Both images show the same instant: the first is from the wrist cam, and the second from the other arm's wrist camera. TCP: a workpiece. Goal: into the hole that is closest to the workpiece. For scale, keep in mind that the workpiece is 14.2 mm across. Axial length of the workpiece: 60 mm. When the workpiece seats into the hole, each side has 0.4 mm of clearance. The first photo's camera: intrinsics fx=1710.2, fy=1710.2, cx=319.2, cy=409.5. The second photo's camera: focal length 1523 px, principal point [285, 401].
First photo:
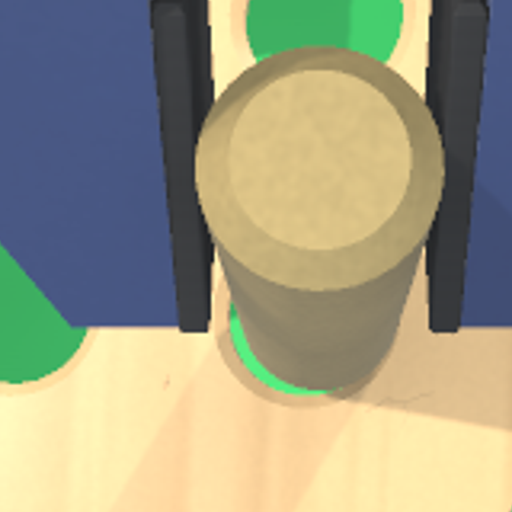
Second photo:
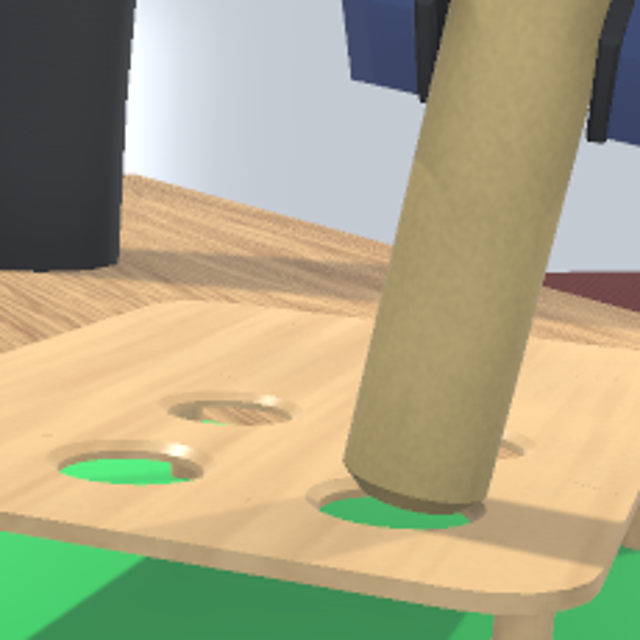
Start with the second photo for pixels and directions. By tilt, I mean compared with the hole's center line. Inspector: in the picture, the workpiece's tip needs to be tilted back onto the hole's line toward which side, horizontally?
Right

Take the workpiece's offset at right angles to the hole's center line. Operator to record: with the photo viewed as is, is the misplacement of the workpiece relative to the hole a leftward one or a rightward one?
Rightward

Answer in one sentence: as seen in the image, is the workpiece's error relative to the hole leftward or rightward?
Its error is rightward.
